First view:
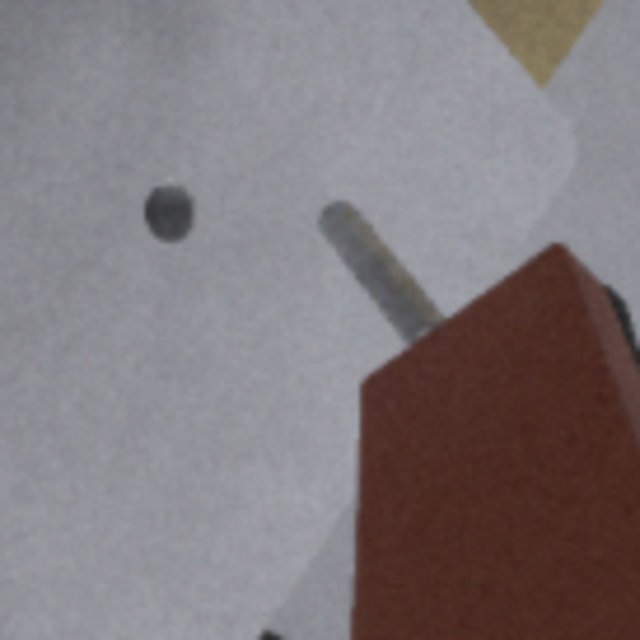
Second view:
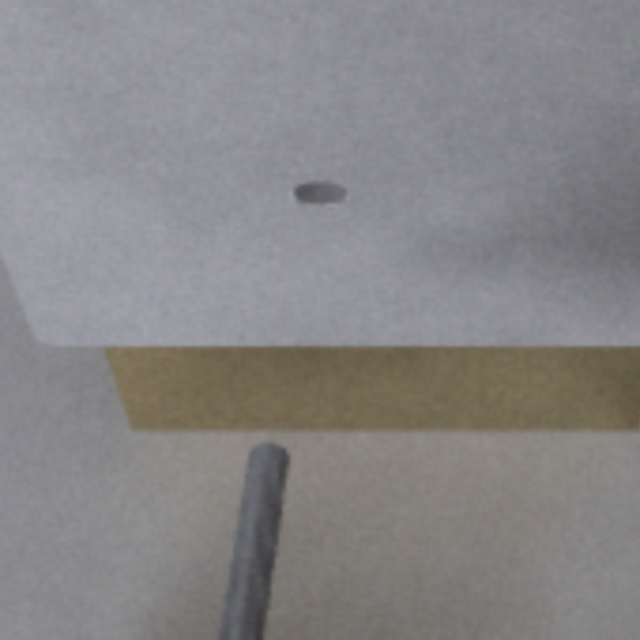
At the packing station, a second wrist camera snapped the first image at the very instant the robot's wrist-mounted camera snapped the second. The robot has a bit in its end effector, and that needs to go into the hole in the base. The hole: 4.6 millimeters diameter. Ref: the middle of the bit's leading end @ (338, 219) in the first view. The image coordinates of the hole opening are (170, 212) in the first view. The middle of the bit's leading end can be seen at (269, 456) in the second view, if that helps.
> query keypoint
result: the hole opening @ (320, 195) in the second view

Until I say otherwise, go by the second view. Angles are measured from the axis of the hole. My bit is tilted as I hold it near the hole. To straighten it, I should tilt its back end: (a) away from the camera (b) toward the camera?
a
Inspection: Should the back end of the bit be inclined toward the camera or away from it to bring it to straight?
The back end should be inclined 29° away from the camera.
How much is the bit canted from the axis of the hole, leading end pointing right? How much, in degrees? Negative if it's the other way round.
3
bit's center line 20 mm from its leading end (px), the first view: (414, 316)
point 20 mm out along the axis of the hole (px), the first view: (316, 198)
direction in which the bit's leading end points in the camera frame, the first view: [-0.25, -0.23, 0.94]
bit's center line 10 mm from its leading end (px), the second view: (252, 562)
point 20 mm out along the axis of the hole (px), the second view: (300, 453)
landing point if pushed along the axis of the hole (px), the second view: (291, 195)
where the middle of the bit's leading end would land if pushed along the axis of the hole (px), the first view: (190, 232)
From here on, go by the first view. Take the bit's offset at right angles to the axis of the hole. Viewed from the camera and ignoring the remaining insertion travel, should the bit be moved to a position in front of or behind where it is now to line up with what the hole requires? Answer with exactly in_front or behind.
in_front
